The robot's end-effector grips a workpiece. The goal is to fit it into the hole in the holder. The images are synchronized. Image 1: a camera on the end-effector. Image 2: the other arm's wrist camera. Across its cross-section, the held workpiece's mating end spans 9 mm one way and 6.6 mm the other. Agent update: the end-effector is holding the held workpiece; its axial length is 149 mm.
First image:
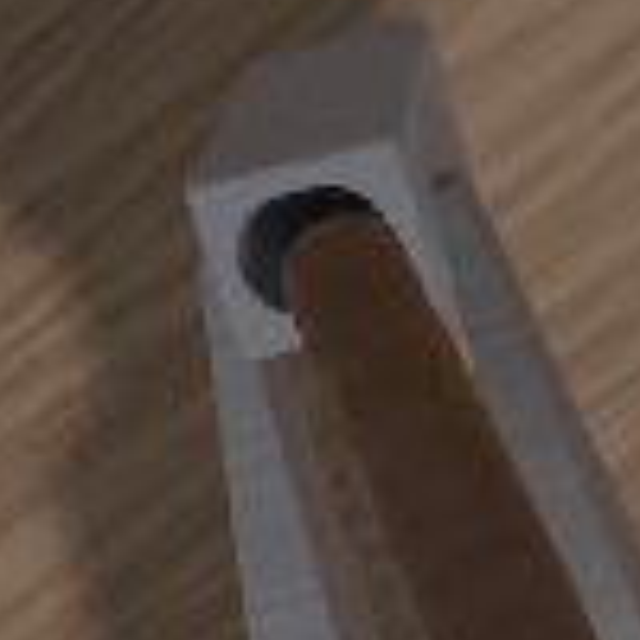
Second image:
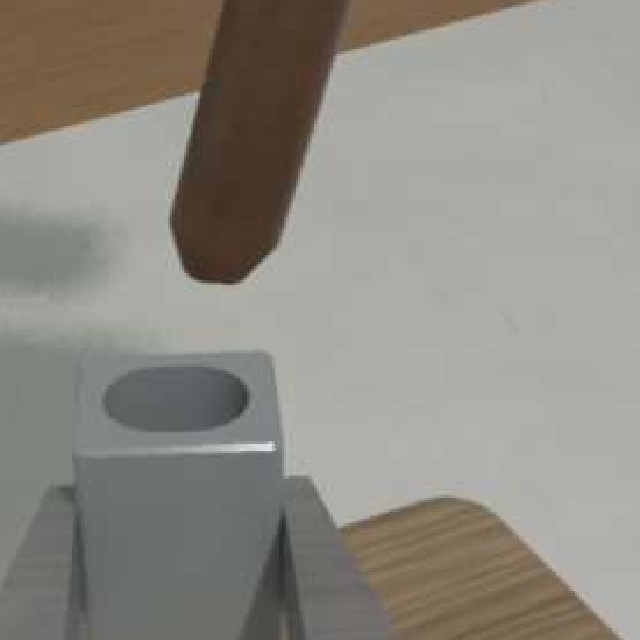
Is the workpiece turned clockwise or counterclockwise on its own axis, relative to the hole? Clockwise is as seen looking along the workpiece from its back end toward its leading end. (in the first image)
Counterclockwise

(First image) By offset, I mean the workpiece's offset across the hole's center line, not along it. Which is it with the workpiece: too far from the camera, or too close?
Too close to the camera, 4 mm.

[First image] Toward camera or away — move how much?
4 mm away from the camera.

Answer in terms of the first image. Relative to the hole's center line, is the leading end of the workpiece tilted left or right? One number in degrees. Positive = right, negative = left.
-15

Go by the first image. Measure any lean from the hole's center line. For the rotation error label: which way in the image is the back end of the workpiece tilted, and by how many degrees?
Right, 15°
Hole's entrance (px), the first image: (315, 251)
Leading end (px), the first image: (333, 245)
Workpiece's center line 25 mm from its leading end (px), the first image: (398, 390)
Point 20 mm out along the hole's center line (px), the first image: (285, 342)
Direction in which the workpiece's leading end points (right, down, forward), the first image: [-0.24, -0.52, 0.82]
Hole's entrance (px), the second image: (176, 398)
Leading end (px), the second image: (214, 268)
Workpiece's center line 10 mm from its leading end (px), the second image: (242, 165)
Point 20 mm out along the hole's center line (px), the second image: (168, 175)
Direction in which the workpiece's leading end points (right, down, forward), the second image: [-0.20, 0.80, 0.57]
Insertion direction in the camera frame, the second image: [0.03, 0.89, 0.46]
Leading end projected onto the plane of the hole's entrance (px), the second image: (216, 376)
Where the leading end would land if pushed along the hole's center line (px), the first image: (346, 203)
